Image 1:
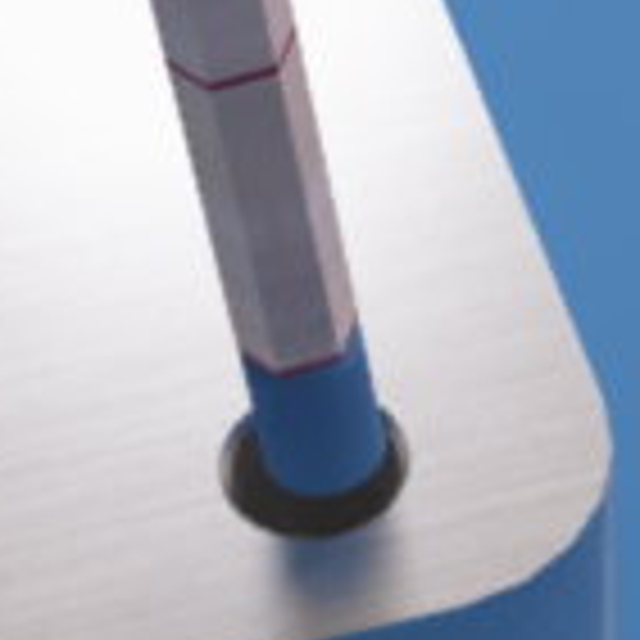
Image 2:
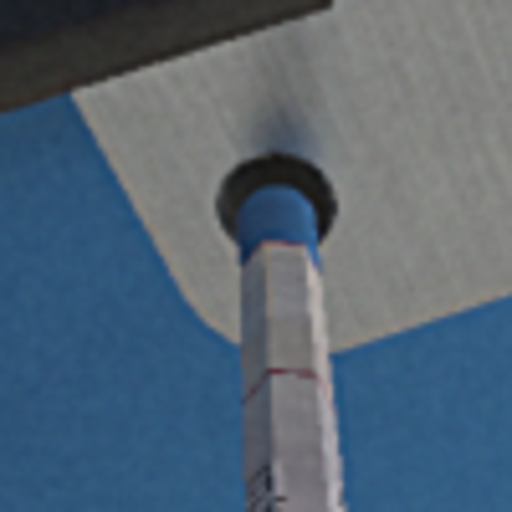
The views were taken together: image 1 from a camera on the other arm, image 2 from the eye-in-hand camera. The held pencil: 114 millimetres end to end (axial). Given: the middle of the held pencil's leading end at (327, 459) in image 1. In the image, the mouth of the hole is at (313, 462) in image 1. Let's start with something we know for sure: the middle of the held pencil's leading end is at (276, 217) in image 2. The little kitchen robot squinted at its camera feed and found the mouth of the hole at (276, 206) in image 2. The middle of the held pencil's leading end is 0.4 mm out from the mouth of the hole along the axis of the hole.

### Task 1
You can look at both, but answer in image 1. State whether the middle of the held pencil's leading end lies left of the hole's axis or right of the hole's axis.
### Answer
right
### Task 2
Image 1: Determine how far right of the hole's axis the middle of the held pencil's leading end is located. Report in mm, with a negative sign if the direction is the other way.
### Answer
+0.9
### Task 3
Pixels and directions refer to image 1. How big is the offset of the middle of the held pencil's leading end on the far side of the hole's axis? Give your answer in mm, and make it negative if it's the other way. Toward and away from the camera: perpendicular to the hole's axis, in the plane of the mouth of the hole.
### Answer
-0.2
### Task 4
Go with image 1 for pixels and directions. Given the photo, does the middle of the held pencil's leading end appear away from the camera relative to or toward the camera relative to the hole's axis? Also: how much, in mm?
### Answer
toward, 0.2 mm
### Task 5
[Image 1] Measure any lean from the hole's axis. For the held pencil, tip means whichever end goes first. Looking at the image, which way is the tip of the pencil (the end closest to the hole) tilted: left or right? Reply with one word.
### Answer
right
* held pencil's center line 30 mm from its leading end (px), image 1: (242, 92)
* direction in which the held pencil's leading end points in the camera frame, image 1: [0.16, 0.68, 0.71]
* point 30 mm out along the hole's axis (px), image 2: (267, 398)
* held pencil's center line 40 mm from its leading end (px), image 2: (291, 452)
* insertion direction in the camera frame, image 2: [0.00, -0.69, 0.72]
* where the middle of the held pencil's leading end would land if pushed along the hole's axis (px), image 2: (276, 214)
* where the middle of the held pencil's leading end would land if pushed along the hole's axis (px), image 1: (328, 463)
